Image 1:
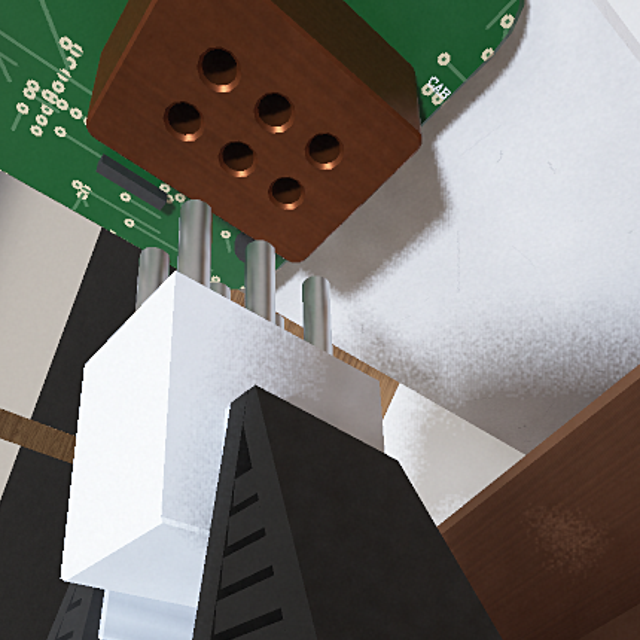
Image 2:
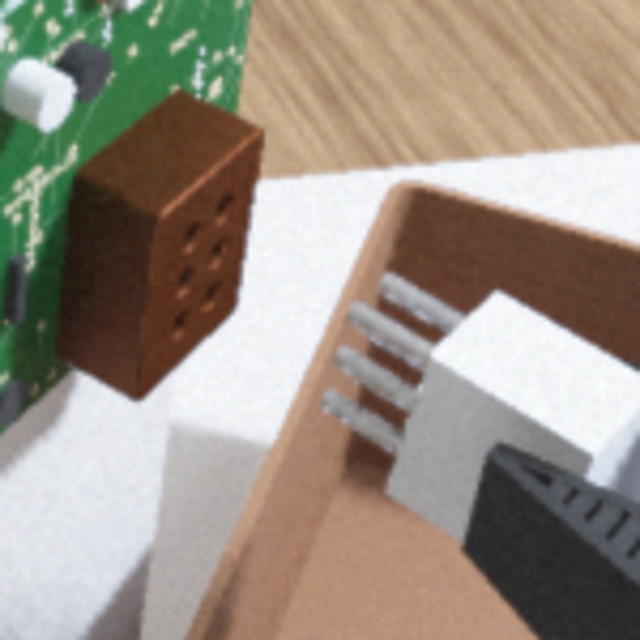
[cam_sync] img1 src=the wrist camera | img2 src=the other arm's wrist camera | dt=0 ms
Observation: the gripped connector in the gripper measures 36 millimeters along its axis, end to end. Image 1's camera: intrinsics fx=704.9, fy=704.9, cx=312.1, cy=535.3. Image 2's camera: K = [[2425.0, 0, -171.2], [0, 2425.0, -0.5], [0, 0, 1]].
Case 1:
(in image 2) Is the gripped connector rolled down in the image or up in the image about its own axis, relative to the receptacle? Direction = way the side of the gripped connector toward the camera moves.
up
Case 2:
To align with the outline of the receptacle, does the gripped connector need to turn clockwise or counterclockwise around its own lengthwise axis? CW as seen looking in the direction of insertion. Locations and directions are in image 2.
counterclockwise
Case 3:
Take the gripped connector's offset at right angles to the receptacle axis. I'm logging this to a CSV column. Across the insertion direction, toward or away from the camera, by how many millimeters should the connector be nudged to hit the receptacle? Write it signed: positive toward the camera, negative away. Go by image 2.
-1.0
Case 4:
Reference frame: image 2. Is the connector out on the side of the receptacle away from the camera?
No
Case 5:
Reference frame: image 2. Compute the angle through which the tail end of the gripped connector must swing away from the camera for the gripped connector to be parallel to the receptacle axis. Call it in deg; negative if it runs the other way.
-1
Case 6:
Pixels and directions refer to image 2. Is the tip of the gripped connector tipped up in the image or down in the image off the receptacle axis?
up
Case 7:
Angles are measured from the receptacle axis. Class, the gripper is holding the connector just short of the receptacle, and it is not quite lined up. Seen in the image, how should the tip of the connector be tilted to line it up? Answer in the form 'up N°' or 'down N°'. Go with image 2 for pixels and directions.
down 4°
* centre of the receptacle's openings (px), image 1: (255, 137)
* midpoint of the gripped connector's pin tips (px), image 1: (237, 272)
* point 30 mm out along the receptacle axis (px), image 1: (246, 317)
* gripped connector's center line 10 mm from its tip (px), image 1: (236, 346)
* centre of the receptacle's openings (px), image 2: (201, 267)
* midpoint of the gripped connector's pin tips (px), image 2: (355, 340)
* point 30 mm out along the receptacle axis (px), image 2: (392, 368)
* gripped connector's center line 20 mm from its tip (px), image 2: (486, 421)
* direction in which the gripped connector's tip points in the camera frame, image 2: [-0.74, -0.45, 0.51]
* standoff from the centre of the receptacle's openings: 24.2 mm
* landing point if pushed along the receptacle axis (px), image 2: (202, 260)
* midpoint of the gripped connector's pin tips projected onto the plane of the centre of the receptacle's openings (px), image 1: (246, 130)
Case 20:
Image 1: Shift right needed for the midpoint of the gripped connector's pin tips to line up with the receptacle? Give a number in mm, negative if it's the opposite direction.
+1.2
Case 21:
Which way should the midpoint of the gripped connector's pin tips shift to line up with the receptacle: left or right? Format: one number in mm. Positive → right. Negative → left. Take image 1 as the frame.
+1.2
